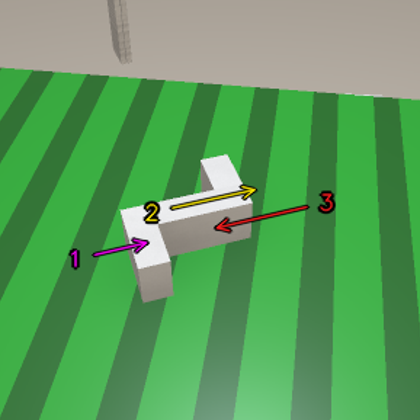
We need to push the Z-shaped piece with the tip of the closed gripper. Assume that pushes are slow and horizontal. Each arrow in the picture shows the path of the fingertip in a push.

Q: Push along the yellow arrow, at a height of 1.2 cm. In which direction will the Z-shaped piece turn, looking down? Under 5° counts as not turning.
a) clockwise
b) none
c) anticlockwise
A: a

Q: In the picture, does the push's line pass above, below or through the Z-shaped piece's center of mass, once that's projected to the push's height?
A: Above it

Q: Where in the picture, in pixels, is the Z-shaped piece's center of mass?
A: [187, 224]

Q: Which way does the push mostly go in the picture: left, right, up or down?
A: right

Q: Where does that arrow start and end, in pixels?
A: From [172, 208] to [254, 189]
